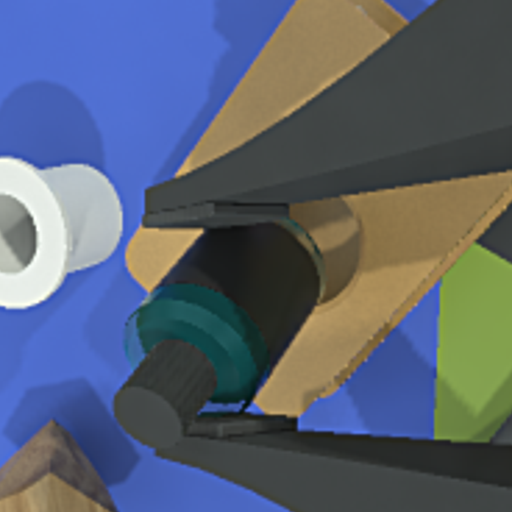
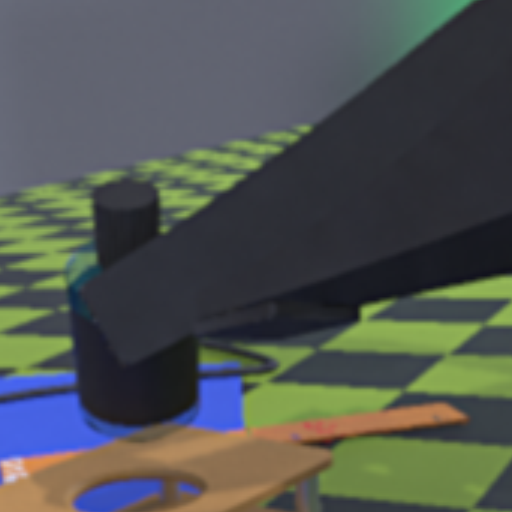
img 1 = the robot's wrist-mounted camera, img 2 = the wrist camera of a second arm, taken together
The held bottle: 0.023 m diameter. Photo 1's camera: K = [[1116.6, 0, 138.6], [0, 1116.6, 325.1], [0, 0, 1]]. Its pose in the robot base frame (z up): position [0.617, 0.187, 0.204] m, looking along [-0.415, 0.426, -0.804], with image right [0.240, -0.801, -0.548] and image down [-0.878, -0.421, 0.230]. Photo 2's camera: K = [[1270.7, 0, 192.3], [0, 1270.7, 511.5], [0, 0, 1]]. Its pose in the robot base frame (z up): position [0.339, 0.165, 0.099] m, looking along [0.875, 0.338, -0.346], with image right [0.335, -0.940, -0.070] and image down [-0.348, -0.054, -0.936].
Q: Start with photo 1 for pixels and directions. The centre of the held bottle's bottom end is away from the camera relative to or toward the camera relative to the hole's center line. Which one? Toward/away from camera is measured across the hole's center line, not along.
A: toward
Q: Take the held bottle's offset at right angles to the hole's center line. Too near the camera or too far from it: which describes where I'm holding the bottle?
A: Too near the camera.
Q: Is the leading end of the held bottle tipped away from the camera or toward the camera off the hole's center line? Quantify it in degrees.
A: toward, 6 deg
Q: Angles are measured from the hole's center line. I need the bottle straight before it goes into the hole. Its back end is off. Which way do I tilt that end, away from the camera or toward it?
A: Toward the camera.
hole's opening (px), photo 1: [295, 243]
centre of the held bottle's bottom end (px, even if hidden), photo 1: [267, 258]
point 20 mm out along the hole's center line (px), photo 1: [244, 263]
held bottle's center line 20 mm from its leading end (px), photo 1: [218, 322]
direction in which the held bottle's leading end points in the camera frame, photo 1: [0.47, -0.56, 0.69]
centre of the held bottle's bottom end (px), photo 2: [140, 411]
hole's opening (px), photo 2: [135, 491]
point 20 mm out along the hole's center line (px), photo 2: [126, 391]
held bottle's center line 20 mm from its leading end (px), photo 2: [134, 321]
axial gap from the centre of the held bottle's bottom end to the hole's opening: 16 mm
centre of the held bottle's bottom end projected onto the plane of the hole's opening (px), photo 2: [147, 490]
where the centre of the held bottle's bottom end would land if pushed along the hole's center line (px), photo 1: [306, 243]
